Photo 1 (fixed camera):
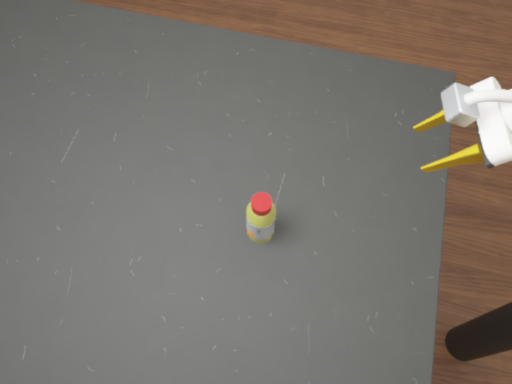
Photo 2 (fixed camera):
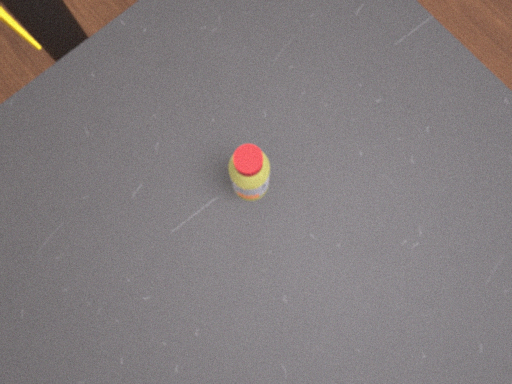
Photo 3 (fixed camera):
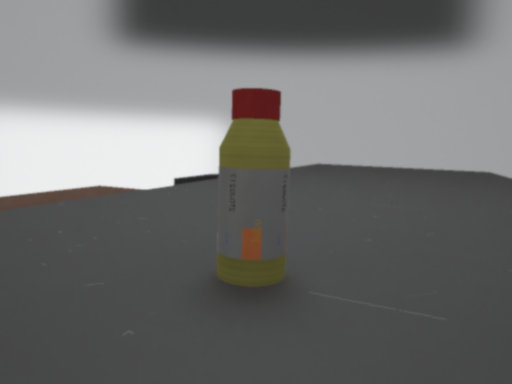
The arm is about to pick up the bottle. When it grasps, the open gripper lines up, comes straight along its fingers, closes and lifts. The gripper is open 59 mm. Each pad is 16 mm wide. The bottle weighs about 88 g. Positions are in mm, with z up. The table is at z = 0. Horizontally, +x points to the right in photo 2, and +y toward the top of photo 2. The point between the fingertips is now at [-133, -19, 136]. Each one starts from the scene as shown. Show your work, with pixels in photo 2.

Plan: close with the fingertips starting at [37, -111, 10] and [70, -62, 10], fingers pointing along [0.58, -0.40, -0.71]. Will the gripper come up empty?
Open fingertips: [216, 199] and [246, 157]
Their height above the table: 10 mm
Way in: clear.
The fingers overlap it by 9 mm from their tips.
They only catch its edge, so the first finger pushes it aside.
Answer: Yes.

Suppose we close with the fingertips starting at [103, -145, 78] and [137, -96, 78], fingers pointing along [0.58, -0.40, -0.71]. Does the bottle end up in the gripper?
Open fingertips: [278, 220] and [311, 172]
Their height above the table: 78 mm
Way in: clear.
The fingers overlap it by 50 mm from their tips.
They meet a corner or a slope.
That's too steep for friction to hold.
Answer: No

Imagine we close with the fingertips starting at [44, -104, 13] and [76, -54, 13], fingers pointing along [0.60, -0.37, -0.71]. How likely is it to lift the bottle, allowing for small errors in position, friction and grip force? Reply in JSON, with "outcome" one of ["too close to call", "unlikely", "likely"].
Open fingertips: [223, 193] and [250, 150]
Their height above the table: 13 mm
Way in: clear.
The fingers overlap it by 11 mm from their tips.
They only catch its edge, so the first finger pushes it aside.
Answer: {"outcome": "unlikely"}

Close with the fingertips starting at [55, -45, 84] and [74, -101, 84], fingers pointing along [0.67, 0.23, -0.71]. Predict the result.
Open fingertips: [229, 121] and [248, 175]
Their height above the table: 84 mm
Way in: a finger hits the bottle at [242, 173].
Answer: A finger hits the bottle on the way in.
